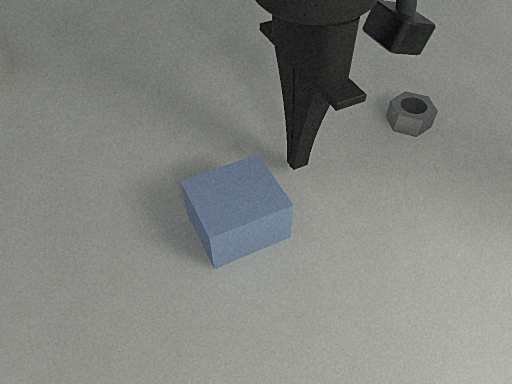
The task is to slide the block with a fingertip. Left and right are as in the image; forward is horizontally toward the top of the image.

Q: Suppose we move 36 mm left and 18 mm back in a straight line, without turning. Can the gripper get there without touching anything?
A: No
